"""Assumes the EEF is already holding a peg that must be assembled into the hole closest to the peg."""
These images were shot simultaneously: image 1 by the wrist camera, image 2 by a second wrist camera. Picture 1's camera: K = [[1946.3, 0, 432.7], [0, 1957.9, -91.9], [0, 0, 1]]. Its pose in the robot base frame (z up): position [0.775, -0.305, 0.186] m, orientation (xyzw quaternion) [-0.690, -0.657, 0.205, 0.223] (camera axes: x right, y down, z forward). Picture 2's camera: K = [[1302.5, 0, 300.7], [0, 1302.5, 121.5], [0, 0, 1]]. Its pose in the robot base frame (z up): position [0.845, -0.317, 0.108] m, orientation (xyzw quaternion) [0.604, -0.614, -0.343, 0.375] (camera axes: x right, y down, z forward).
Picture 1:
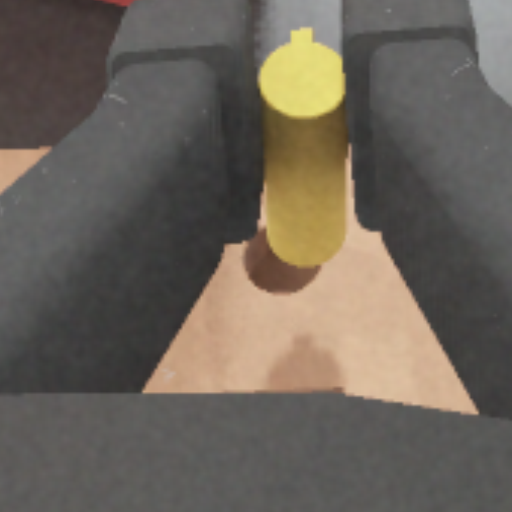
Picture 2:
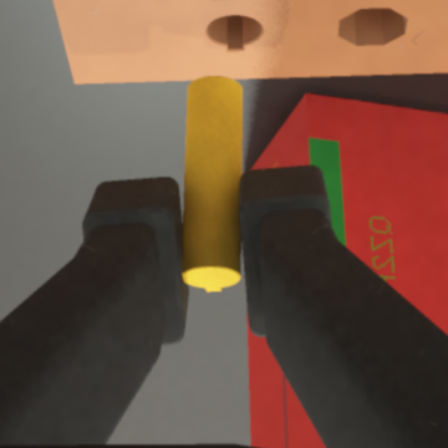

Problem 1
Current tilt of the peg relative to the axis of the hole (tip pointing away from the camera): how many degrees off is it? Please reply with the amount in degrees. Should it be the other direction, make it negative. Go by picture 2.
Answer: -1

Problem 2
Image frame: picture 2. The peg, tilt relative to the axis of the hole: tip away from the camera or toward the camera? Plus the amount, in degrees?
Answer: Toward, 1 degree

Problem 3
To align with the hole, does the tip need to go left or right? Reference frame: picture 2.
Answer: Right

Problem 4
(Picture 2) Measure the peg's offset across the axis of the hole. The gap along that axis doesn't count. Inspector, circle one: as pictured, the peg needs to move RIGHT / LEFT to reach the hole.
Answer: Right

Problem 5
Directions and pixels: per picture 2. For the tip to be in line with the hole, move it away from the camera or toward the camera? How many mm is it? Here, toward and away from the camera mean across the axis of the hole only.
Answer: Away, 2 mm

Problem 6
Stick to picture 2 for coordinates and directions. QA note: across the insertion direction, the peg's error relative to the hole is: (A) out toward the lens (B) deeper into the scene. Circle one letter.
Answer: A

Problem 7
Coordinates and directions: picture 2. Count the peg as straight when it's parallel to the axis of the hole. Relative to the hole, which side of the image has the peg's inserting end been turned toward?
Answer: Right

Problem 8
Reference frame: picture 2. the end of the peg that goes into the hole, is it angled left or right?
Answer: right

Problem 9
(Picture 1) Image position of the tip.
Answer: x=306, y=231

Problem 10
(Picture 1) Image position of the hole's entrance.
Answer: x=282, y=257

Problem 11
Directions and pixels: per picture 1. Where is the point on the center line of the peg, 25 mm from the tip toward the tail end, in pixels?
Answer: x=304, y=90

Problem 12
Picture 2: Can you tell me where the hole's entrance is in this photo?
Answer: x=234, y=31

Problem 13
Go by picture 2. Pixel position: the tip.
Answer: x=215, y=88

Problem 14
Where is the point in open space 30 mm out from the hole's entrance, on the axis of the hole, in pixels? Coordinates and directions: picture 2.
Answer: x=239, y=228

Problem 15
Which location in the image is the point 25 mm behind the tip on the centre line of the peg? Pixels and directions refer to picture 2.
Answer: x=211, y=264

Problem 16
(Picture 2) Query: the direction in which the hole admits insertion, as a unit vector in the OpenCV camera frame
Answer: [-0.05, -0.87, 0.48]

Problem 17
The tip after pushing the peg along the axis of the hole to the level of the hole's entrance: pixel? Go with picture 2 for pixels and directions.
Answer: x=213, y=21

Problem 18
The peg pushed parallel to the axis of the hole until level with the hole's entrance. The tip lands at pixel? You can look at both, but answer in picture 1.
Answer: x=311, y=279
